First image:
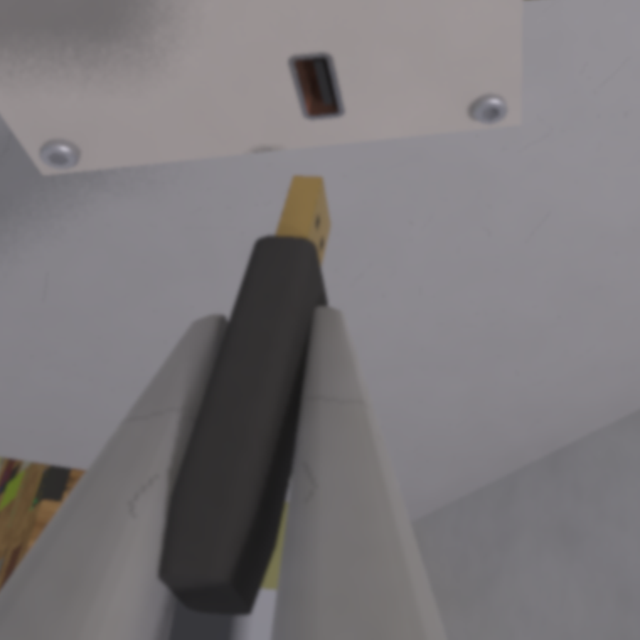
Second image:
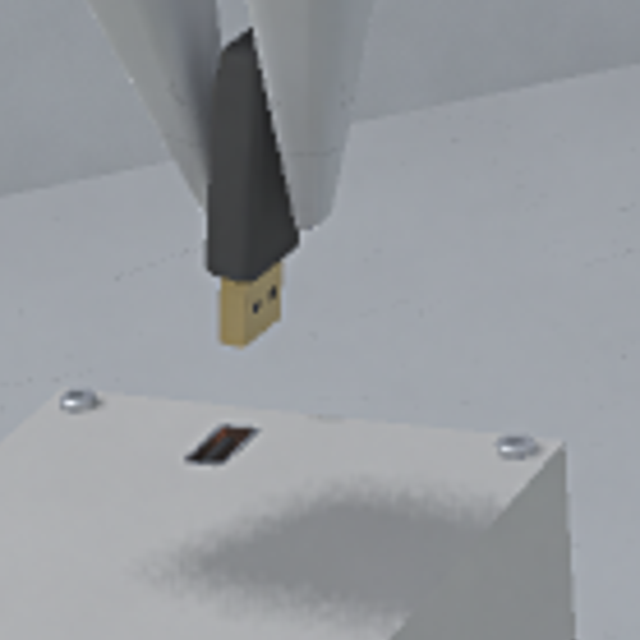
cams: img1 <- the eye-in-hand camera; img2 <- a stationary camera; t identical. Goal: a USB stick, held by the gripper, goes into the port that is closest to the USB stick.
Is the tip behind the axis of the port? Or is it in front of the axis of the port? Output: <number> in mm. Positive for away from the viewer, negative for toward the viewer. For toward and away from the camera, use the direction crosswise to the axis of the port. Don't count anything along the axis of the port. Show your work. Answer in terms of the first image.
The first image: tip at (312, 200), port at (317, 87)
The second image: tip at (249, 331), port at (221, 445)
Let g be the gap along the axis, d the offset away from the first image's camera, and s the offset to the right in the first image
s ≈ 0.9 mm
In the first image it looks 17.1 mm out along the axis: 0.69 g + 0.72 d = 17.1
In the second image it looks 16.5 mm out along the axis: 0.92 g + 0.31 d + 0.26 s = 16.5
Solving: g = 14.3 mm, d = 10.1 mm
Answer: 10.1

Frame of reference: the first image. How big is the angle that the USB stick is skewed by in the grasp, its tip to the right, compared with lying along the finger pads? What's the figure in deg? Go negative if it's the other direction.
8

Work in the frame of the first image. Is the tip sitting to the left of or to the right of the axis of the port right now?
right

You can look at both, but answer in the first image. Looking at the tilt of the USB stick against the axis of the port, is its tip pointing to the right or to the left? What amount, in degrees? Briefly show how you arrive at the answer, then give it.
Tip at (312, 200)
30 mm back along its center line: (256, 409)
If it were straight, that would be at (294, 410)
The difference has a component of 37.8 px to the left
At about 8.77 px/mm, that's 37.8 / 8.77 = 4.3 mm
Its back end leans asin(4.3 / 30) = 8° that way, so its tip points to the right
Answer: 8 degrees right
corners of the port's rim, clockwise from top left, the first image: (292, 59), (326, 56), (340, 113), (308, 116)
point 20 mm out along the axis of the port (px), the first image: (307, 188)
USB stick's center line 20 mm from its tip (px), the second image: (254, 209)
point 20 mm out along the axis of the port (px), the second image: (210, 320)
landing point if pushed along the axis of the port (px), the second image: (257, 420)
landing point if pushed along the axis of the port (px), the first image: (319, 129)

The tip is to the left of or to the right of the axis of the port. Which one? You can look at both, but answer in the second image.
right

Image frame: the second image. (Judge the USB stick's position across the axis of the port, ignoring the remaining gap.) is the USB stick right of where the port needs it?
yes
